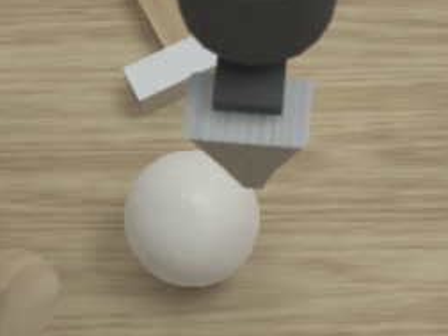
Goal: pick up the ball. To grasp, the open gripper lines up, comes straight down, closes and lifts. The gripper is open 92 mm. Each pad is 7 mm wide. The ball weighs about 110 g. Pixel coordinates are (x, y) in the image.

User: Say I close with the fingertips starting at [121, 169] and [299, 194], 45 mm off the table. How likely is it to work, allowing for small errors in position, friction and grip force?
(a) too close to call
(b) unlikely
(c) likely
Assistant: b
